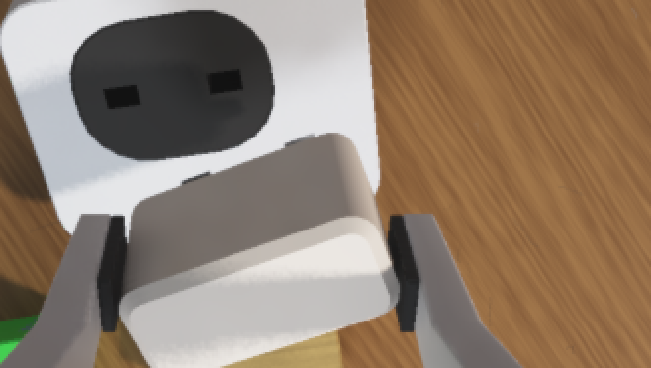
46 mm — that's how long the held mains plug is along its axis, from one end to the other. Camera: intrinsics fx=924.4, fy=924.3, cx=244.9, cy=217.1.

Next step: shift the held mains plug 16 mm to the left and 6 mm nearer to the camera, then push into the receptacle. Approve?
Not yet. Swing the held mains plug's rear end 4 deg further from the camera, pivoting on its tip. Twist it 13 deg clockwise, as seen from its rear end. Then make that move, and slide it straight in.
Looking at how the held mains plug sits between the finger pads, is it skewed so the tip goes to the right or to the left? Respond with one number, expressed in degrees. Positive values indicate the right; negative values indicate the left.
-2
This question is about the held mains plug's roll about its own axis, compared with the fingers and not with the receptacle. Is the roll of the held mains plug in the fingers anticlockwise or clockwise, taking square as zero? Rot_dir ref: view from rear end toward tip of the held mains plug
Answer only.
Anticlockwise
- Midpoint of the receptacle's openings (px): (173, 89)
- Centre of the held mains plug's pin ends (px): (250, 164)
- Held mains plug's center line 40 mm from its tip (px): (258, 286)
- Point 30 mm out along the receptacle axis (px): (164, 168)
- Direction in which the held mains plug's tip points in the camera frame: [-0.03, -0.55, 0.84]
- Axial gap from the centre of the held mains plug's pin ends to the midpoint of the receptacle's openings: 18 mm
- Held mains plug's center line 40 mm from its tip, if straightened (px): (253, 298)
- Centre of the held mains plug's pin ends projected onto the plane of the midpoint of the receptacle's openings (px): (248, 118)
